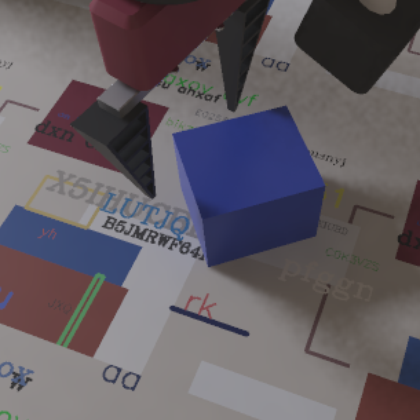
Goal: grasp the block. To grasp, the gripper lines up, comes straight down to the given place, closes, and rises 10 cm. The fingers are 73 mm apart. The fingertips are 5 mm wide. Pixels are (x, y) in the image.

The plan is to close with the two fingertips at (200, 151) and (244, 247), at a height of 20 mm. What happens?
It's held firmly, and lifts cleanly.
